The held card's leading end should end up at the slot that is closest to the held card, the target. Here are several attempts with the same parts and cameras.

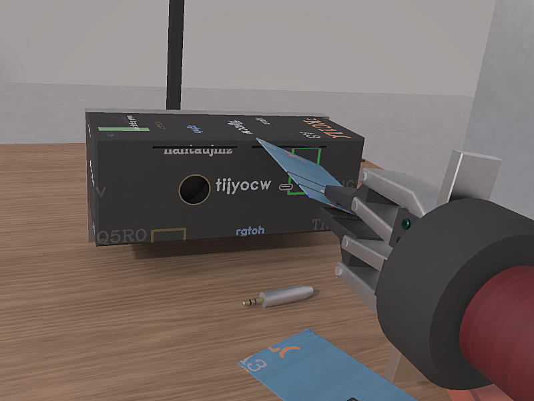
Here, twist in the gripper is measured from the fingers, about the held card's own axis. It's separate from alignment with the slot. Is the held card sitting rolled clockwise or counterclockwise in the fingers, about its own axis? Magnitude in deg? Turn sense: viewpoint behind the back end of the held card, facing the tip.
14 degrees clockwise
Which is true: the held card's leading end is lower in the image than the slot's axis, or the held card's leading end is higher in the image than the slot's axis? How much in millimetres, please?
3.4 mm lower
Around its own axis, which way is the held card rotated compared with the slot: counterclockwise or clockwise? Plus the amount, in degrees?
22 degrees clockwise
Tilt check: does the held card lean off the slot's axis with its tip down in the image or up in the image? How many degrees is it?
6 degrees up
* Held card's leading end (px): [289, 152]

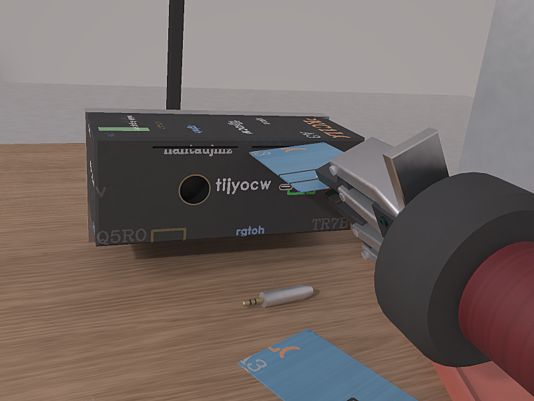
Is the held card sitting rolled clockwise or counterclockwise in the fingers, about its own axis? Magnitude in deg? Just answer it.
22 degrees clockwise
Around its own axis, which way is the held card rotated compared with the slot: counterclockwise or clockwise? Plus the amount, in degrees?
7 degrees counterclockwise
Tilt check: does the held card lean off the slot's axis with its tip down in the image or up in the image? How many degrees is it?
3 degrees down
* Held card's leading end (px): [287, 147]
